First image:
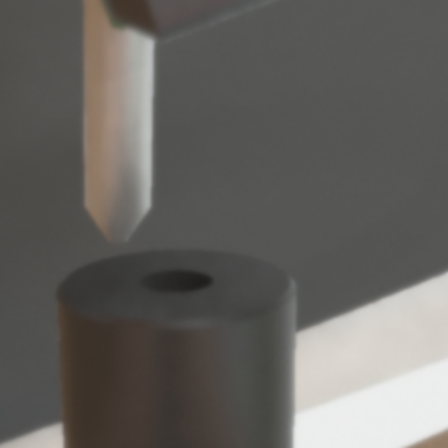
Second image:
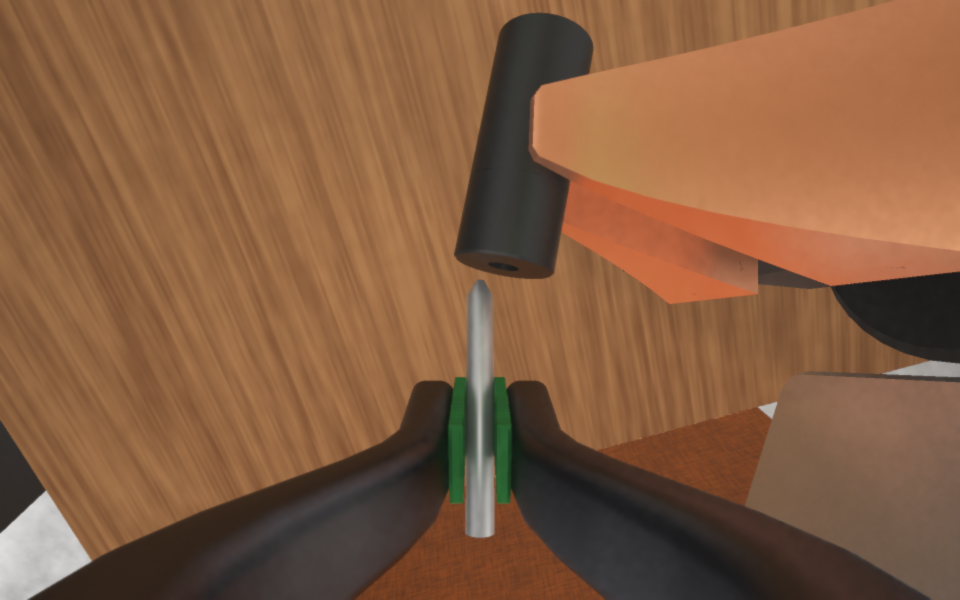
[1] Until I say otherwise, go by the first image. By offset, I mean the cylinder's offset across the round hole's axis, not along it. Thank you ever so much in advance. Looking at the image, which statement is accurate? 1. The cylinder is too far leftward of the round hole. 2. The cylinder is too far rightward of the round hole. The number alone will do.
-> 1

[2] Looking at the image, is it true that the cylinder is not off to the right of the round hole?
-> Yes

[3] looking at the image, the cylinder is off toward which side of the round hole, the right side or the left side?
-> the left side

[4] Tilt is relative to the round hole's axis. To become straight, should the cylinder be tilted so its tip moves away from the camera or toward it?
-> It should be tilted so its tip moves toward the camera.

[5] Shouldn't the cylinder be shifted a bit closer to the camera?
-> Yes

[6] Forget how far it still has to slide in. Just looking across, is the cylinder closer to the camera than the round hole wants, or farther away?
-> farther away

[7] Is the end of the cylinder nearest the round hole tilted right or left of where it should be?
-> left
